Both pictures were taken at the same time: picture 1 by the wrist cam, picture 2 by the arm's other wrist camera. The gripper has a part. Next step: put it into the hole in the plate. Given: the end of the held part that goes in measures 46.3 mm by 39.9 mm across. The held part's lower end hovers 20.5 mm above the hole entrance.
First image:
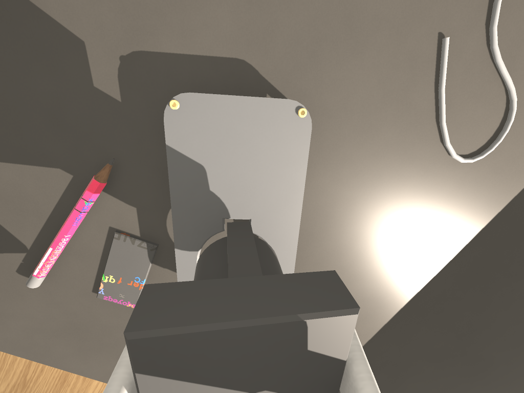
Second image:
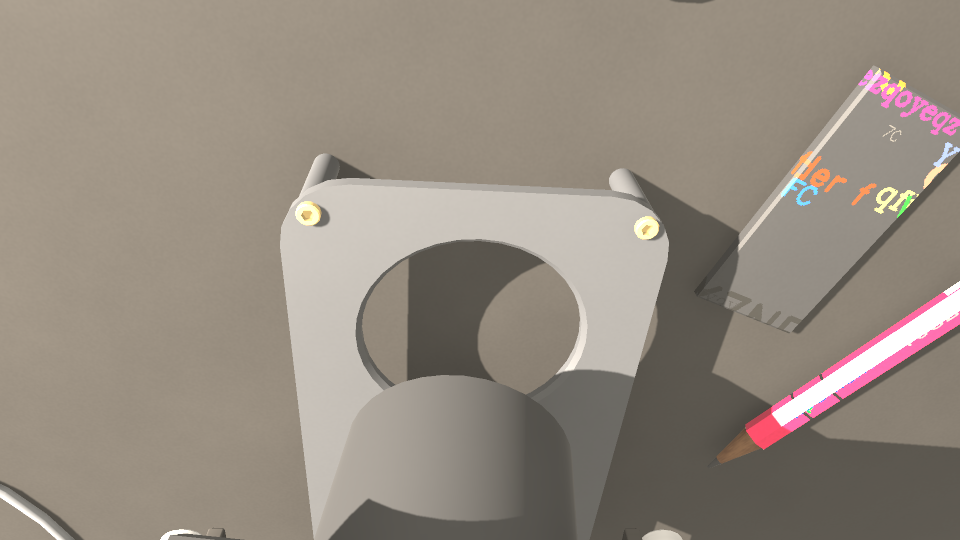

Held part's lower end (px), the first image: [238, 270]
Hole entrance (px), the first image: [236, 263]
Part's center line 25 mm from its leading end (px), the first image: [242, 312]
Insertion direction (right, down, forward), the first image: [-0.05, -0.35, 0.94]
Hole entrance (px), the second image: [472, 338]
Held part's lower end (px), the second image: [458, 460]
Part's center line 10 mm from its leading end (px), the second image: [452, 508]
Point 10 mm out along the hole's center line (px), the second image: [473, 373]
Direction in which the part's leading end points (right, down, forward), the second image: [0.08, -0.53, 0.84]
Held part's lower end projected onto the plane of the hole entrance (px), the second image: [457, 379]
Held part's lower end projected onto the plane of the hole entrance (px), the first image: [240, 246]

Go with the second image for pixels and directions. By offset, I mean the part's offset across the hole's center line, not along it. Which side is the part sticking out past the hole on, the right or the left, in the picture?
left

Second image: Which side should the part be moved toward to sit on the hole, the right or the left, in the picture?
right

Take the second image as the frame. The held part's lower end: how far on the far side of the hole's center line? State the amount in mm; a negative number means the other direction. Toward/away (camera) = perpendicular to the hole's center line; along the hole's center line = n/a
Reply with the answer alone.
10.7

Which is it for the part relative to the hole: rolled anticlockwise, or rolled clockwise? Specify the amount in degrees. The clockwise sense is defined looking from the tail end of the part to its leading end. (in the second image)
1° anticlockwise

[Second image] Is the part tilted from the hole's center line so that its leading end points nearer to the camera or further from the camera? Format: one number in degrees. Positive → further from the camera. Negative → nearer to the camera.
1

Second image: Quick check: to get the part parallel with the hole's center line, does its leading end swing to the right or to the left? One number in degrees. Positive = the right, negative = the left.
-7

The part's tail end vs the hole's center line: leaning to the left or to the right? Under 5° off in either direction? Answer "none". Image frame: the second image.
Left
